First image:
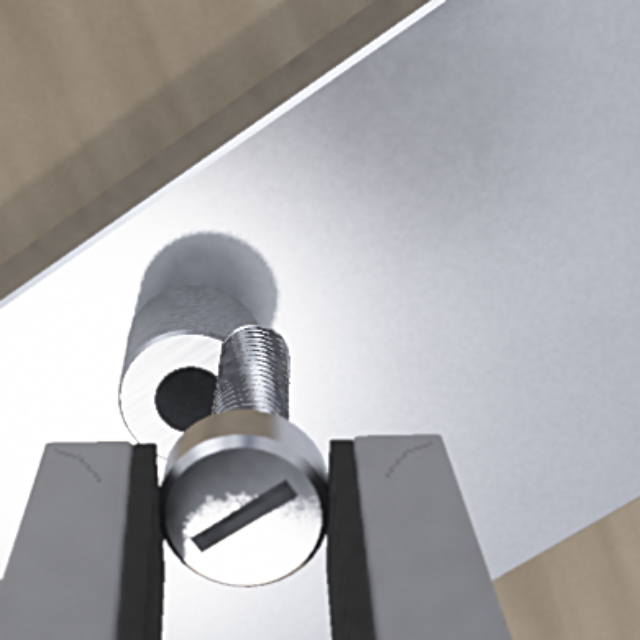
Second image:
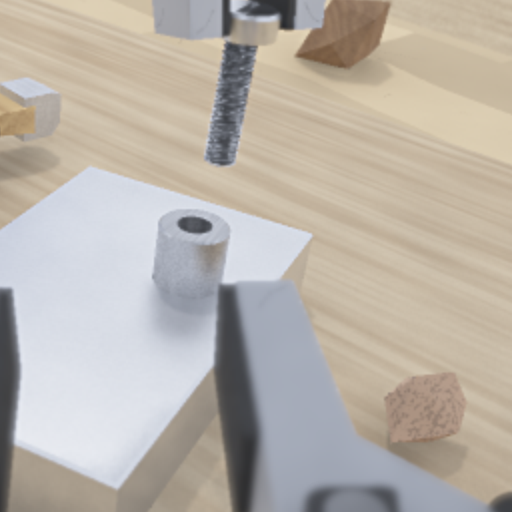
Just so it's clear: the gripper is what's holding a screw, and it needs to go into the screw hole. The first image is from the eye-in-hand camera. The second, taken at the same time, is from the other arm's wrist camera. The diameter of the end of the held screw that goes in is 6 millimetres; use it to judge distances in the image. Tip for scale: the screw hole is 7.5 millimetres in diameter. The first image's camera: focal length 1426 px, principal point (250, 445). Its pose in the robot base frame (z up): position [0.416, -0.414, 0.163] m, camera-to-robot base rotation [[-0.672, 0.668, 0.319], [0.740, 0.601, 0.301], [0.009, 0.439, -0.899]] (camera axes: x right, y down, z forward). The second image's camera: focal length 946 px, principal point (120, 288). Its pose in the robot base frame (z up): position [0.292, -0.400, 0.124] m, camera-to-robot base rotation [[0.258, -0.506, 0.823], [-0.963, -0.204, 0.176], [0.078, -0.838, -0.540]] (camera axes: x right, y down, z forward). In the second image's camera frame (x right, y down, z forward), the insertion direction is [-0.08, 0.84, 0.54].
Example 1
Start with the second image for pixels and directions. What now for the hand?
Shift the screw 2.9 mm left and 14.7 mm away from the camera. Then push it straight in.
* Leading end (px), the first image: (255, 355)
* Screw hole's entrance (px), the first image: (191, 400)
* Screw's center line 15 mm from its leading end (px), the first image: (249, 433)
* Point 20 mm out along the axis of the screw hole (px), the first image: (184, 493)
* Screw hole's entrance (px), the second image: (194, 225)
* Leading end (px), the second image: (219, 161)
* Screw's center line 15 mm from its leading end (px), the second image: (234, 81)
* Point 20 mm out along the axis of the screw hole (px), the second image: (207, 135)
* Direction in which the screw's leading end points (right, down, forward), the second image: [-0.12, 0.84, 0.52]
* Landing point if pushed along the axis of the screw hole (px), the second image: (204, 262)
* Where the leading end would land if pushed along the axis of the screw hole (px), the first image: (252, 270)
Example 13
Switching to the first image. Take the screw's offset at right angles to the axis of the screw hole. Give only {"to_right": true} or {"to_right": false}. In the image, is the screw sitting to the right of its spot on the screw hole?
{"to_right": true}
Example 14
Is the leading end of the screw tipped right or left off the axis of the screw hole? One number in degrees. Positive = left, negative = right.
-2
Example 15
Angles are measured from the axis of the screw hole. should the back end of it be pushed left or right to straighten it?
right
